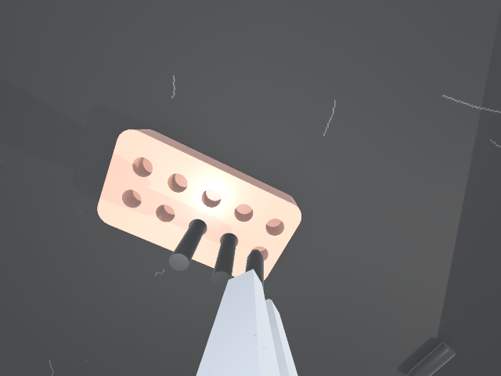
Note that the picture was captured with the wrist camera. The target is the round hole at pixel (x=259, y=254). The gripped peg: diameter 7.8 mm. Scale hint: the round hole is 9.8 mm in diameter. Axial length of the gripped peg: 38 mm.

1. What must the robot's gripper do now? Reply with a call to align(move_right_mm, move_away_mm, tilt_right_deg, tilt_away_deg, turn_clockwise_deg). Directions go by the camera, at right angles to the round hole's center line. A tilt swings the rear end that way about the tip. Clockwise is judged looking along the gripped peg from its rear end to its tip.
align(1.8, 7.4, 4, 0, 0)
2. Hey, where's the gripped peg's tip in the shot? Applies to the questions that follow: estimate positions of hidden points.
(255, 253)
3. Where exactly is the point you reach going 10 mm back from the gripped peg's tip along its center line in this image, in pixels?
(254, 267)
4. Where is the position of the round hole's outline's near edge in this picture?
(259, 246)
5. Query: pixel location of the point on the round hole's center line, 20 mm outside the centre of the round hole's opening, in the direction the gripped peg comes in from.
(260, 281)
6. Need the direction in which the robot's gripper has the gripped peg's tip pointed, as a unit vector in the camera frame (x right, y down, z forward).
[0.08, -0.28, 0.96]
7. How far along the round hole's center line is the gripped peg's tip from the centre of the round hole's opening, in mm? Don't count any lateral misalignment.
10.4 mm
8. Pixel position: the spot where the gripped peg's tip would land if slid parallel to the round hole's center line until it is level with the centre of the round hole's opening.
(255, 242)
